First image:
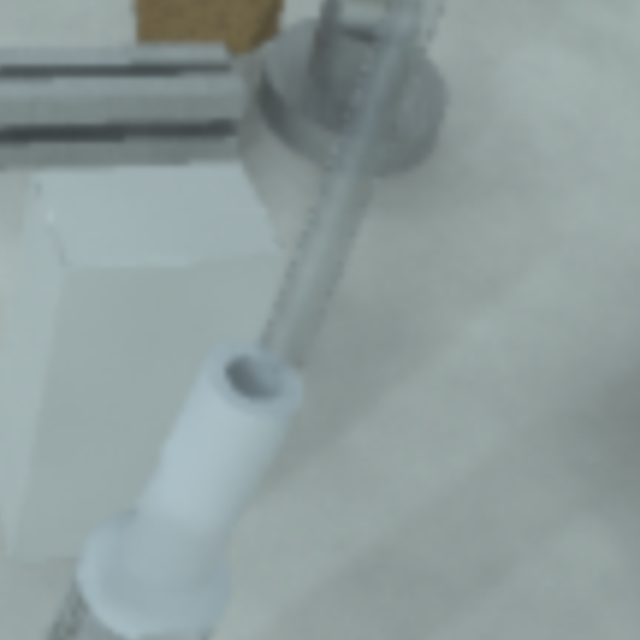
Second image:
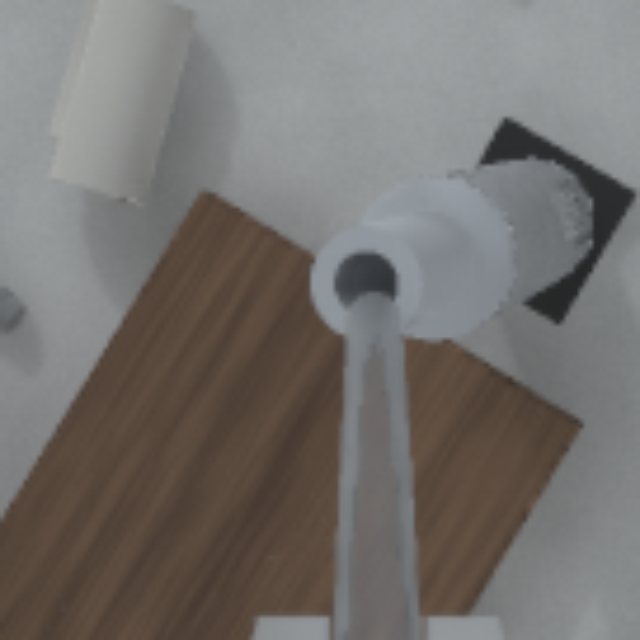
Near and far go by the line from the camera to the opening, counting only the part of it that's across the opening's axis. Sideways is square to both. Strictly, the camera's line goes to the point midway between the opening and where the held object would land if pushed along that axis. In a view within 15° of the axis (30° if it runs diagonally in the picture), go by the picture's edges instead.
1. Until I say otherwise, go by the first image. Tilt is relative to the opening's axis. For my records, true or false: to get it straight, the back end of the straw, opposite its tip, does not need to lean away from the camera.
True
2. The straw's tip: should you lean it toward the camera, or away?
away
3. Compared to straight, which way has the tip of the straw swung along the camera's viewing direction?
Toward the camera
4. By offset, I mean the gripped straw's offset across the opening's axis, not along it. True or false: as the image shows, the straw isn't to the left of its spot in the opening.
True
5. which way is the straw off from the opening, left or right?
right
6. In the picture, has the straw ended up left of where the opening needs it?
No
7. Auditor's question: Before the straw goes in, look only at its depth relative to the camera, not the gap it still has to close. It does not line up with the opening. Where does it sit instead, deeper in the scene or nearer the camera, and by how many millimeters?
Deeper in the scene, 3 mm
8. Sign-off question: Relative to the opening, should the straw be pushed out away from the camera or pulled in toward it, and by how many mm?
In toward the camera, 3 mm
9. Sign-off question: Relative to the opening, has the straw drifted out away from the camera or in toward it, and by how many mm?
Out away from the camera, 3 mm
